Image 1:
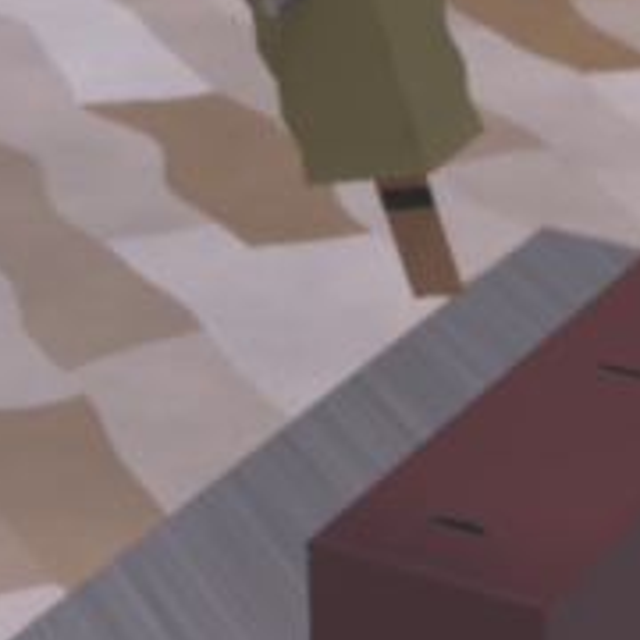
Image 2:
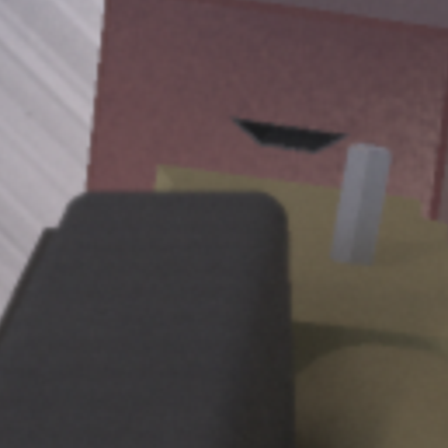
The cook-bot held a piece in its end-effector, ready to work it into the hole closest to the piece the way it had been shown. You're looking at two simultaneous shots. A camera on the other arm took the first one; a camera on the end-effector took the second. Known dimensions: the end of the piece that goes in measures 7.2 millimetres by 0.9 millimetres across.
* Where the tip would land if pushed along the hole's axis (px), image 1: [440, 521]
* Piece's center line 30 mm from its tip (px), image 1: [353, 32]
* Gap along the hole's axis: 29 mm
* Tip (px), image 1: [441, 295]
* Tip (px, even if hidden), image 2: [244, 219]

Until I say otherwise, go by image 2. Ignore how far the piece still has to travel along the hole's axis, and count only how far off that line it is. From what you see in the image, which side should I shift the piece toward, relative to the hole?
The left

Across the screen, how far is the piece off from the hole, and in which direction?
2 mm to the right
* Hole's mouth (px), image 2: [288, 137]
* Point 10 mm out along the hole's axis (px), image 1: [457, 447]
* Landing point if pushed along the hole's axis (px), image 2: [309, 132]

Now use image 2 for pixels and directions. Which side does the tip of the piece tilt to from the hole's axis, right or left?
Left

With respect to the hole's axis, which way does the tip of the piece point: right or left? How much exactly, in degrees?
Left, 18 degrees
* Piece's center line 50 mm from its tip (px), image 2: [381, 446]
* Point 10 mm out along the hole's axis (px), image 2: [267, 164]

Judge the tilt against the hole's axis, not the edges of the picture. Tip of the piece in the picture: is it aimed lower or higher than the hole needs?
lower

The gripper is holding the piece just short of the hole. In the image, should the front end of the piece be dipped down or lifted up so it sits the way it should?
up
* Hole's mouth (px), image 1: [456, 522]

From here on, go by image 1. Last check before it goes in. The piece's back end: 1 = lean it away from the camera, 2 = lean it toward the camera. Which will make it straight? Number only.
2

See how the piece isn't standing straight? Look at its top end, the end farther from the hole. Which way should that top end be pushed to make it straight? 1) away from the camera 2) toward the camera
2
